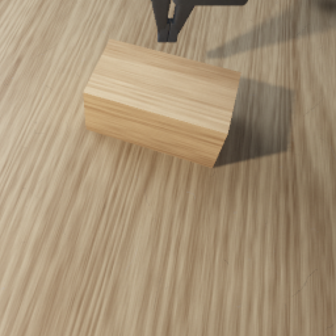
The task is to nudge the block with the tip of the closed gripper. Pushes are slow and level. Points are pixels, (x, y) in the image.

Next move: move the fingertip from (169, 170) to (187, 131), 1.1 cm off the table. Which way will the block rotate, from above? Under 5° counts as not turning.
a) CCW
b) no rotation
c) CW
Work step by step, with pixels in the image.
In the image, it goes mostly up.
The center of mass is at (160, 102). Projected to the push's height, it's at (158, 111).
The push's line passes right of the center of mass.
Pushing up, right of the center of mass, turns it counterclockwise.
Answer: a
